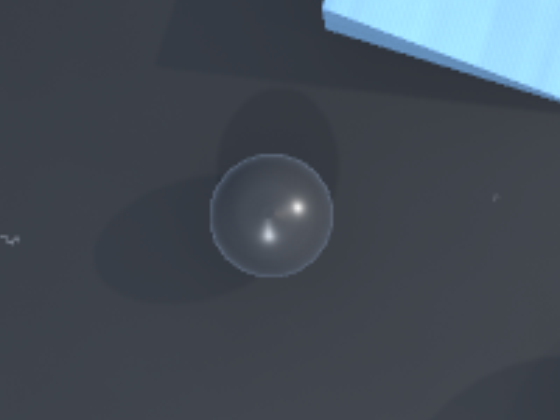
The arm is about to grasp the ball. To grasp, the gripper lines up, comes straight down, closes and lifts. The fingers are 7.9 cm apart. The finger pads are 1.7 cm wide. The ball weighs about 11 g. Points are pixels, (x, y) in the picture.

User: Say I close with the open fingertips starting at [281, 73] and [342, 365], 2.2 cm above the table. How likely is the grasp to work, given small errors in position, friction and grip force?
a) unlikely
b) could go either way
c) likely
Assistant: b
